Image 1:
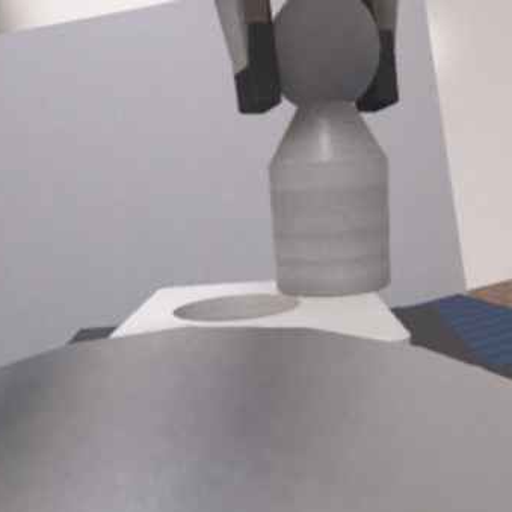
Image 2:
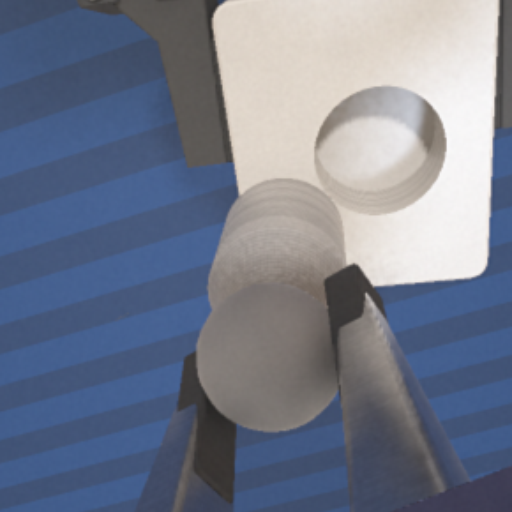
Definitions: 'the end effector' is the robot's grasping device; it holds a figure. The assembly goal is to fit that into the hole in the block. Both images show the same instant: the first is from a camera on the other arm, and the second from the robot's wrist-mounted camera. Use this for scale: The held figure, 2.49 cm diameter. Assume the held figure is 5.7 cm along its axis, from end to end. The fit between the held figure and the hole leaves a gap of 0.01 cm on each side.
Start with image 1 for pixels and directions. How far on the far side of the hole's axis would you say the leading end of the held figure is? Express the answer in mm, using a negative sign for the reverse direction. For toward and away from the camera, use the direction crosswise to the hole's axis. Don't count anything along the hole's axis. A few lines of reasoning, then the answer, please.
Image 1: leading end at (333,286), hole at (236,306)
Image 2: leading end at (283,234), hole at (379,153)
Let g be the gap along the axis, d the offset away from image 1's camera, and s the offset to the right in image 1
s ≈ 20.2 mm
In image 1 it looks 2.7 mm out along the axis: 0.98 g + 0.2 d - 0.02 s = 2.7
In image 2 it looks 9.7 mm out along the axis: 0.3 g + 0.93 d - 0.2 s = 9.7
Solving: g = 0.2 mm, d = 14.7 mm
Final answer: 14.7

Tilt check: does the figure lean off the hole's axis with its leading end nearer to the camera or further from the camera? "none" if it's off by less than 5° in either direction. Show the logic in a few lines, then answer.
Leading end at (333,286)
50 mm back along its center line: (321,31)
If it were straight, that would be at (321,31)
The difference has a component of 0.0 px further from the camera
At about 1.23 px/mm, that's 0.0 / 1.23 = 0.0 mm
Its rear end leans asin(0.0 / 50) = 0° that way
Final answer: none

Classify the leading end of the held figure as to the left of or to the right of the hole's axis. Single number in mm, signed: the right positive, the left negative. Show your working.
Leading end at (333,286), hole at (236,306)
Gap along the axis ≈ 0.2 mm
Pushed straight in, it lands at (333,286)
Its miss has a component of 97.1 px to the right
Scale that way ≈ 4.81 px/mm
Offset = 97.1 / 4.81 = 20.2 mm
Final answer: 20.2

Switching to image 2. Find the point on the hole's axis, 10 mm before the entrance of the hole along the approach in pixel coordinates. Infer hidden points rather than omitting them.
(383,170)

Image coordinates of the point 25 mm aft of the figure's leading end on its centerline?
(277,290)

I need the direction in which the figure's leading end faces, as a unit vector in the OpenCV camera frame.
[0.11, -0.52, 0.84]

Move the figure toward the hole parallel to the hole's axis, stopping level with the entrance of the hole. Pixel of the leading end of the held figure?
(283,234)
